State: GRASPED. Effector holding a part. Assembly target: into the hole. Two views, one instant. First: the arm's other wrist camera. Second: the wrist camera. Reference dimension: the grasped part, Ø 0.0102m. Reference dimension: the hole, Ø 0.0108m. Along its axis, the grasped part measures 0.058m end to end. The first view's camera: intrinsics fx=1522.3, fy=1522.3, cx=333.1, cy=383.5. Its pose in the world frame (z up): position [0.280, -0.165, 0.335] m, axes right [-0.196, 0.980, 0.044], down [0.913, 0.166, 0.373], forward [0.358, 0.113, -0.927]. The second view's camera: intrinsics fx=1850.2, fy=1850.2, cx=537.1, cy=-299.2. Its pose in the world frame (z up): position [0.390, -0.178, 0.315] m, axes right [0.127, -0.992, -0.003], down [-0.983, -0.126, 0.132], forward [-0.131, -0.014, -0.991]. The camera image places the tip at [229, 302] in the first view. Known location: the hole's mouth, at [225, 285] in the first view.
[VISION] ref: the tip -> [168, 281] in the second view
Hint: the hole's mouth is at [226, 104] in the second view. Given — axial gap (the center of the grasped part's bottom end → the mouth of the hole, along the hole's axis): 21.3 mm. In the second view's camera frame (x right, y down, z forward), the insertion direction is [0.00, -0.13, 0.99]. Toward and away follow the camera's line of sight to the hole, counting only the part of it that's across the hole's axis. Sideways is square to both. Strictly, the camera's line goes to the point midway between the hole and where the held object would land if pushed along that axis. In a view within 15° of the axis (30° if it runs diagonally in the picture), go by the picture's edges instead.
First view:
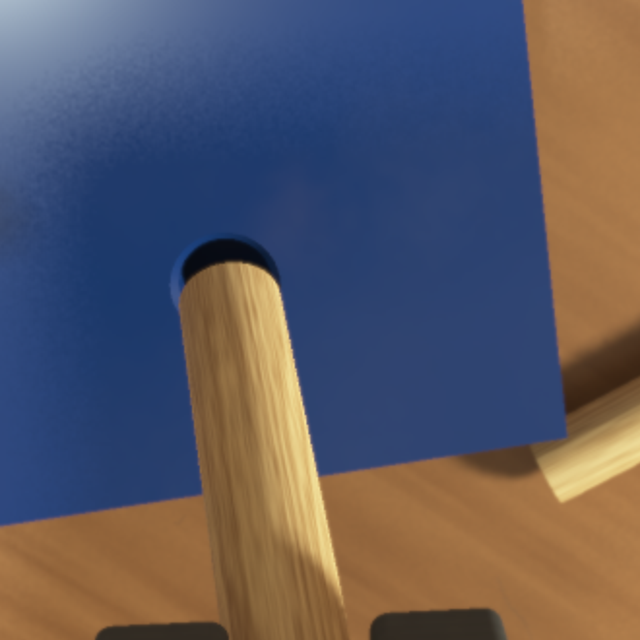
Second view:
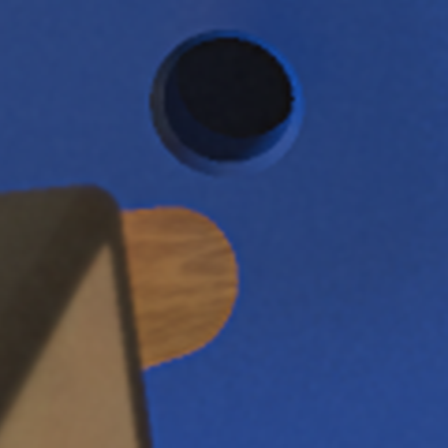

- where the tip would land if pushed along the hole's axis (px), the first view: [233, 241]
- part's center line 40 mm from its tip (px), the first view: [282, 619]

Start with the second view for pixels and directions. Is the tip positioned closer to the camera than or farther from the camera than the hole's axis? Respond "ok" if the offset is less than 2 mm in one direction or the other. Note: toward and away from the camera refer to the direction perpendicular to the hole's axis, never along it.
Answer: farther
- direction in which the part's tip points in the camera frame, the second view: [0.14, 0.23, 0.96]
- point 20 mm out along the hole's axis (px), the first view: [221, 347]
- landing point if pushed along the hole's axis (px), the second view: [220, 166]

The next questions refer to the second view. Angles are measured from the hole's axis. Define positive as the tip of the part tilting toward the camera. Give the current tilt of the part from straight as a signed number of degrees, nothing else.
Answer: -15.7

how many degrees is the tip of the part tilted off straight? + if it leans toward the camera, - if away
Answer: -15.7°
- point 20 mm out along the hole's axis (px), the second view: [179, 202]

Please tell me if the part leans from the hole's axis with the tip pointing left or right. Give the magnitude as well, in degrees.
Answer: right, 16.2 deg

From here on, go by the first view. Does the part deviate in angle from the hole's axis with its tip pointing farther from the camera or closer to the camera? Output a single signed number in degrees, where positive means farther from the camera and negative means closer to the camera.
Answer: -20.9

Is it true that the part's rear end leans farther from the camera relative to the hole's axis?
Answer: yes
